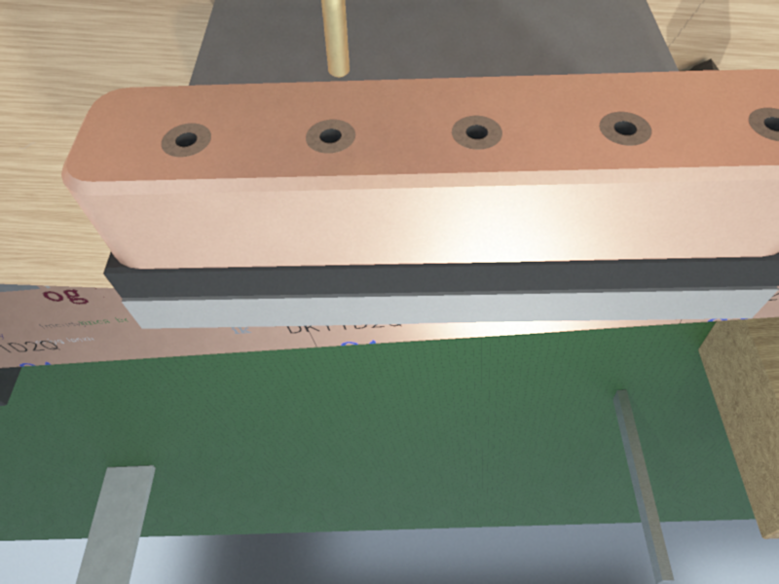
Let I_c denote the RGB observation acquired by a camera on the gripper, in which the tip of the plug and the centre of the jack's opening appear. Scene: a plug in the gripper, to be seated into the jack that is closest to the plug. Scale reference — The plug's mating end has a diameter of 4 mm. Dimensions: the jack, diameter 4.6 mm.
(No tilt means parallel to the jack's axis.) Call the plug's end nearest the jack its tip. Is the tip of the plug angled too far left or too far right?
Too far left
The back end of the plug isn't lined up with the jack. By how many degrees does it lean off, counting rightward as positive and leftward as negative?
+2°
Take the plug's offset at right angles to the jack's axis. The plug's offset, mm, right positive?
3 mm
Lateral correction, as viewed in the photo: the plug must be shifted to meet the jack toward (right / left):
Left
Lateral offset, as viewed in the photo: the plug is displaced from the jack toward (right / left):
Right
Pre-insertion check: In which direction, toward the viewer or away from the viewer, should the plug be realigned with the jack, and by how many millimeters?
Toward the viewer, 2 mm
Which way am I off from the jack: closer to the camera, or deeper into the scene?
Deeper into the scene.
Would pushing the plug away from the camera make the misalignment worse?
Yes
